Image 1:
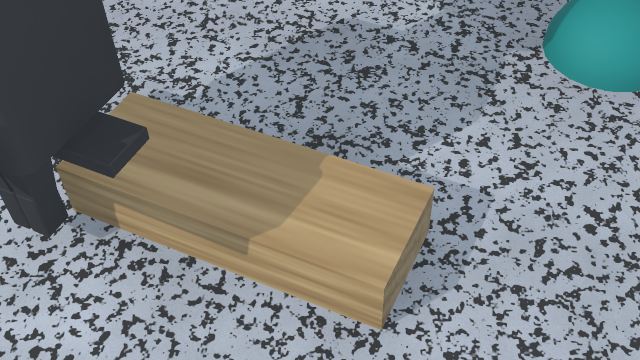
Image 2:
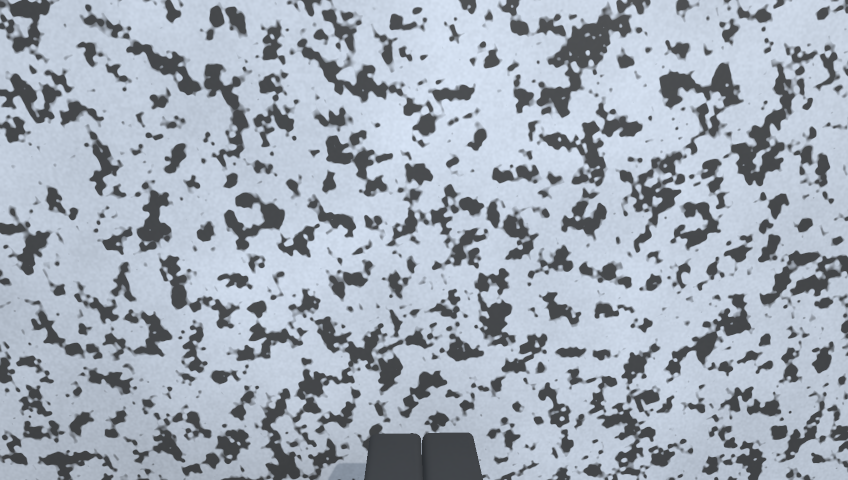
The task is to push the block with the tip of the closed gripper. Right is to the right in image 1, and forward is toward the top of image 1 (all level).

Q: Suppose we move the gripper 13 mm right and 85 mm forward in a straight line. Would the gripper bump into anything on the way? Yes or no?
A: Yes
